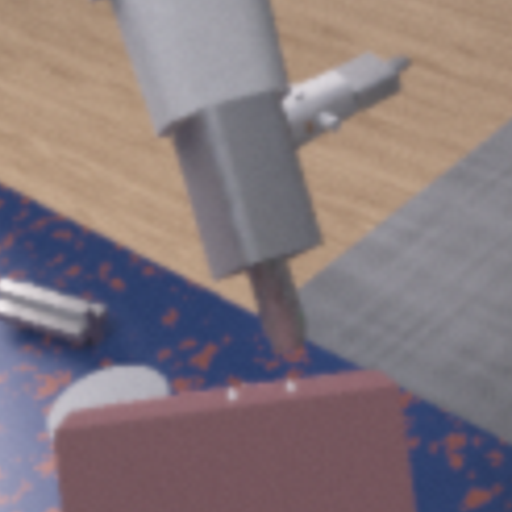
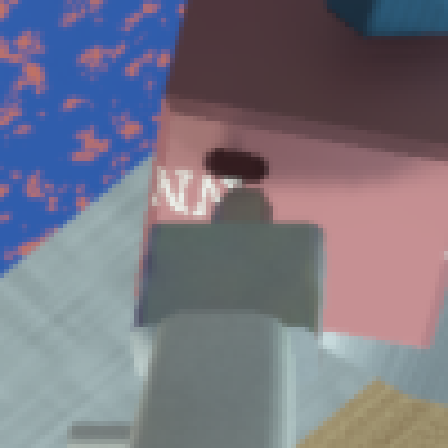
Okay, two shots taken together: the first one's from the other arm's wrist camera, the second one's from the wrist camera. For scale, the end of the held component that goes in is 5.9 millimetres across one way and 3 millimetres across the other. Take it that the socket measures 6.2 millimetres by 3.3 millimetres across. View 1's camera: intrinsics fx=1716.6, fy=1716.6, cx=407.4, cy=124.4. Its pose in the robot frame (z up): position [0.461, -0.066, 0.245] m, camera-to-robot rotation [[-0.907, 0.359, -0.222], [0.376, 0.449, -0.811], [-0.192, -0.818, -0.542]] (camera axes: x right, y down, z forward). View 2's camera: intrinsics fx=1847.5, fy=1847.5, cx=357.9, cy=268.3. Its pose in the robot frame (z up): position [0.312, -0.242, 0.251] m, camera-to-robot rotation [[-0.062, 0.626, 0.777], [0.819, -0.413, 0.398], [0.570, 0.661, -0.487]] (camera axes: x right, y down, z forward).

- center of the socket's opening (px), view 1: [311, 377]
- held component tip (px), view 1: [291, 350]
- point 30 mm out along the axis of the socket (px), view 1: [269, 30]
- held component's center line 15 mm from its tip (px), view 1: [241, 178]
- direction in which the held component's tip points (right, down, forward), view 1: [0.29, 0.95, -0.09]
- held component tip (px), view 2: [245, 194]
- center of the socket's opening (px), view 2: [235, 166]
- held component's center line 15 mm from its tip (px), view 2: [231, 307]
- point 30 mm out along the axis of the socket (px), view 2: [201, 360]
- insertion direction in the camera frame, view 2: [0.04, -0.58, 0.81]
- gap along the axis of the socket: 2.4 mm
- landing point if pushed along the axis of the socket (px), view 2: [247, 180]
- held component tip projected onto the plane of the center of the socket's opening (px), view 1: [295, 379]
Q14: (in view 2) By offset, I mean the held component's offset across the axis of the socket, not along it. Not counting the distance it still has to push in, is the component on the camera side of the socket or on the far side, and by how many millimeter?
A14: On the far side, 1.4 mm.
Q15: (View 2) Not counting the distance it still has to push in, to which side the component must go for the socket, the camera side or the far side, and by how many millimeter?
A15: To the camera side, 1.4 mm.
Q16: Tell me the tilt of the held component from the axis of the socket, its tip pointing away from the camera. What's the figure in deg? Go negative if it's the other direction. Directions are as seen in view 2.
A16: -9
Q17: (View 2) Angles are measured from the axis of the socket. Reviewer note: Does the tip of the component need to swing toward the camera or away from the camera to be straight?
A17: The tip needs to swing 9° away from the camera.
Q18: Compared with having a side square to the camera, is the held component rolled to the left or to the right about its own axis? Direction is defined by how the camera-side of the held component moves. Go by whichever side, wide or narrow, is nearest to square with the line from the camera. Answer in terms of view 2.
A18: left
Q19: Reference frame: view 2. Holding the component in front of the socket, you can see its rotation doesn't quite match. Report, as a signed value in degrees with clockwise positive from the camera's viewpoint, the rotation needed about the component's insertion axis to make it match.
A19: +12 degrees
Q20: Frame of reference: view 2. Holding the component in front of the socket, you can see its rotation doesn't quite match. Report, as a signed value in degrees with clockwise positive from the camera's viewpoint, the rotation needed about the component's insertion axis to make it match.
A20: +12 degrees
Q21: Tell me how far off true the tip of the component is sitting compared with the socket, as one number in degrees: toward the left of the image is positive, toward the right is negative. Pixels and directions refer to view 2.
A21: 2°
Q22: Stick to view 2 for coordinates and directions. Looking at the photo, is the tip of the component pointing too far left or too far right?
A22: It's pointing too far left.
